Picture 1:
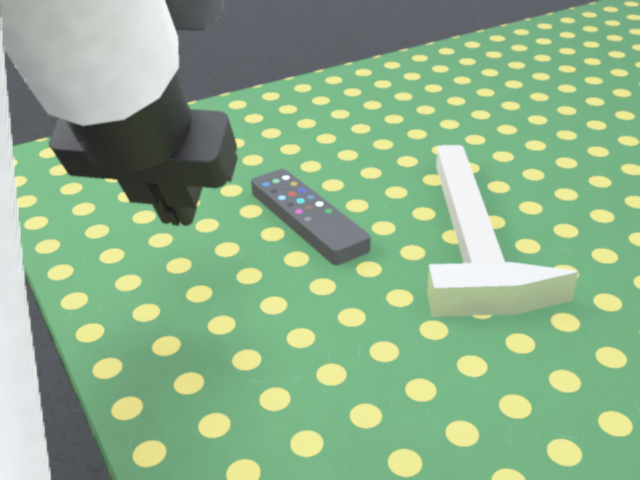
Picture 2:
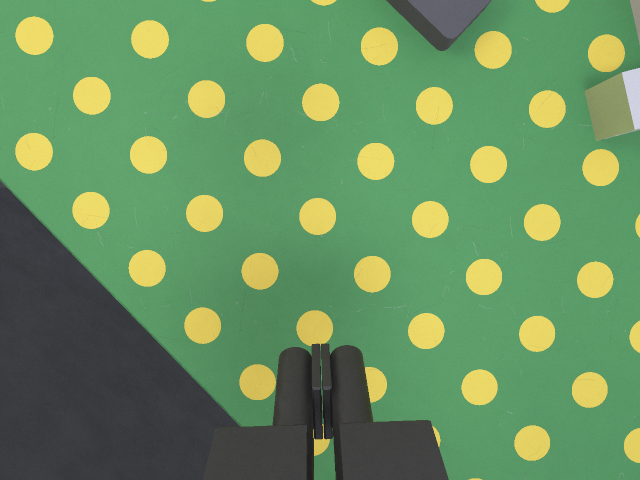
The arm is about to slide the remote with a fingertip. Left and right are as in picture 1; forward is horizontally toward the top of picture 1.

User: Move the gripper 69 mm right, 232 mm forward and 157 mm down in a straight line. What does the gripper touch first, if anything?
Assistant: The remote
